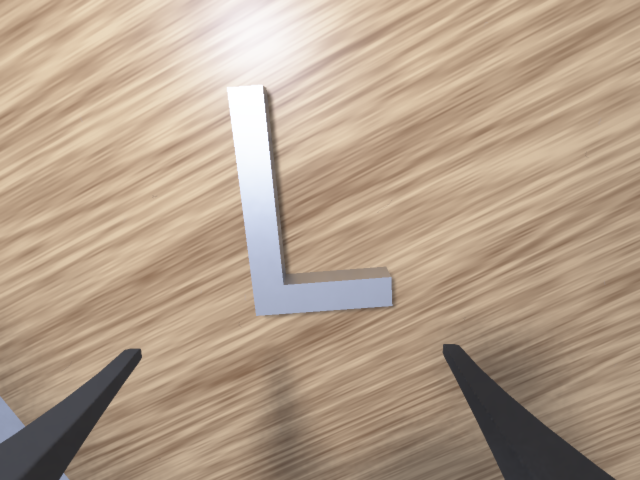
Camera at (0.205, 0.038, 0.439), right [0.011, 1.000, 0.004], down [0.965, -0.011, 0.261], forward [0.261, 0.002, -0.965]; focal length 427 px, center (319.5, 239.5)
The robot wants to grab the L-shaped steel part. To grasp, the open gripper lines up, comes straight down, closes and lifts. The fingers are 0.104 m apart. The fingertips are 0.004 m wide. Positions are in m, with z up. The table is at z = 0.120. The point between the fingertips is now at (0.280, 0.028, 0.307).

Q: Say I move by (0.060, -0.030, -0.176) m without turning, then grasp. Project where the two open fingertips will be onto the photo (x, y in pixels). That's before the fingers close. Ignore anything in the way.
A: (202, 306) and (335, 304)

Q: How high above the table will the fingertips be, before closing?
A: 0.011 m

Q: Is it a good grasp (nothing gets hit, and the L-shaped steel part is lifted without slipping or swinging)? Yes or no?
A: No
